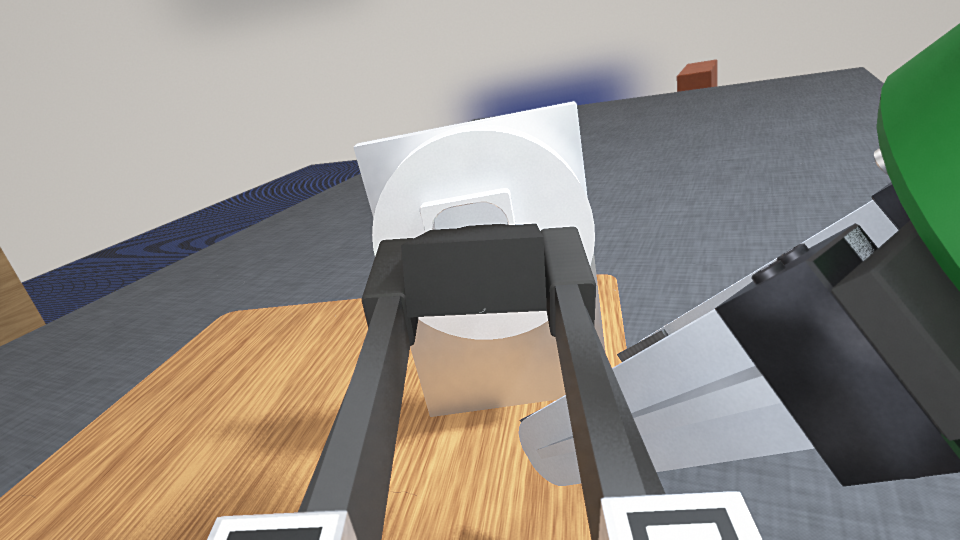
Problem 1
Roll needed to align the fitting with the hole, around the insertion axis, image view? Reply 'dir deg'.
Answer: ccw 6
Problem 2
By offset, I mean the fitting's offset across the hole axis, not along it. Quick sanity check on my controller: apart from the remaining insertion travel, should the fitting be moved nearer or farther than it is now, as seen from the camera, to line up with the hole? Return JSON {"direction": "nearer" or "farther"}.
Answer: {"direction": "farther"}
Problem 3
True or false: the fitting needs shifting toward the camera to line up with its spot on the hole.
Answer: False
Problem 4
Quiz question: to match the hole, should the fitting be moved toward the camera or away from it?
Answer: Away from it
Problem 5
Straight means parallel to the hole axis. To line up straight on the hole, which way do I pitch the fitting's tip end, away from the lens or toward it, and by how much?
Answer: Toward the lens, 14°
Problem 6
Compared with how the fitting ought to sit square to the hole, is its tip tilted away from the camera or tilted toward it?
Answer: Away from the camera
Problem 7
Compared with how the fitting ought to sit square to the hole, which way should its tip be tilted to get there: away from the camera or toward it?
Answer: Toward it
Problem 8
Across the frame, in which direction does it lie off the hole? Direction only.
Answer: right
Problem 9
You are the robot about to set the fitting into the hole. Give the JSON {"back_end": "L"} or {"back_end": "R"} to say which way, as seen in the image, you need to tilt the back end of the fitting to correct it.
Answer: {"back_end": "R"}
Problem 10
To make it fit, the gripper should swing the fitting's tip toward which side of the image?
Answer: Left
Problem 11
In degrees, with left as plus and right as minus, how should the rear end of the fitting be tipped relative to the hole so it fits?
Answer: -4°
